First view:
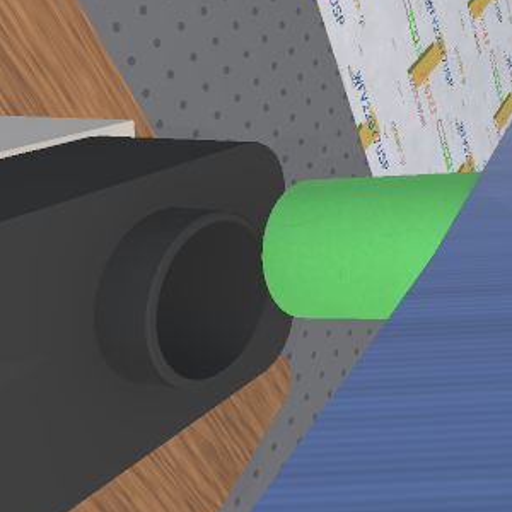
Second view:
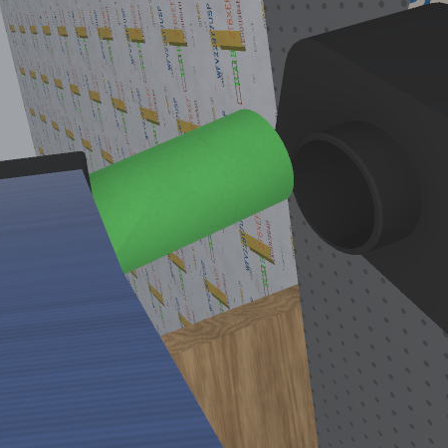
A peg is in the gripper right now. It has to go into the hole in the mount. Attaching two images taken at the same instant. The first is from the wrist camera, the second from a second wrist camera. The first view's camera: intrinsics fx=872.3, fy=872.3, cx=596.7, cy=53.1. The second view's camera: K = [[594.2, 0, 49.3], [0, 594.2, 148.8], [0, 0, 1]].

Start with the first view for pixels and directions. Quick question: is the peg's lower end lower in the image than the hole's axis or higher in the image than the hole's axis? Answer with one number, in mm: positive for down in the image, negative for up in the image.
-8.6

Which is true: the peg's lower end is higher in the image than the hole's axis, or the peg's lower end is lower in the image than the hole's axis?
higher

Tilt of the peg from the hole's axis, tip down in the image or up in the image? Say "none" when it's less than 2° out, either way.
down

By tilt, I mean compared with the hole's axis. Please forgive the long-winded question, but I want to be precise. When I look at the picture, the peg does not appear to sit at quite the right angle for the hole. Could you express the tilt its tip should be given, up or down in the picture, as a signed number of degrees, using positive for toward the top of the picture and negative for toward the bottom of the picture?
+4.4°

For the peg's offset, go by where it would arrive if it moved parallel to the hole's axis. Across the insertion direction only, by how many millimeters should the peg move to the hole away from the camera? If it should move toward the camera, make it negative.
-15.7 mm

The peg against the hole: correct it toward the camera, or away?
toward the camera

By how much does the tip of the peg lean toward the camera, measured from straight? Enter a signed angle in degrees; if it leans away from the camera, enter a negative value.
-4.2°
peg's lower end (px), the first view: (309, 247)
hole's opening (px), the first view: (215, 298)
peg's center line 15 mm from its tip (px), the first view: (389, 246)
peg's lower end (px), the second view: (260, 155)
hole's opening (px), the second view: (330, 194)
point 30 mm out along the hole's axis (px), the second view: (193, 242)
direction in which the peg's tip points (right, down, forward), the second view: [0.91, -0.37, 0.17]
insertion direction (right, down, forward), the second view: [0.94, -0.28, 0.21]
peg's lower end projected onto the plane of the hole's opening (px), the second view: (272, 151)
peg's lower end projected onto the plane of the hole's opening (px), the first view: (292, 246)

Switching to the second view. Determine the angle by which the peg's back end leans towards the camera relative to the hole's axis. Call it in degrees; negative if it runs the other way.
-2.8

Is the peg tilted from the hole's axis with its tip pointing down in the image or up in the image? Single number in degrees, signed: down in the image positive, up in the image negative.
-5.4
